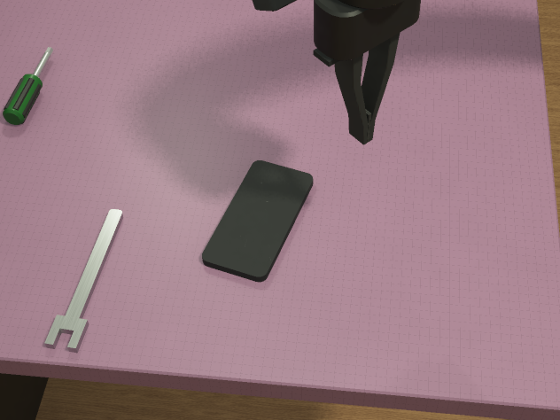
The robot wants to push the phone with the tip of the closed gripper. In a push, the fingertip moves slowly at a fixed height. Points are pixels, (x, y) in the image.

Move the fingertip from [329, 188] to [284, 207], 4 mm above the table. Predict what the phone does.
It slides, and turns counterclockwise by about 15° (seen from above).
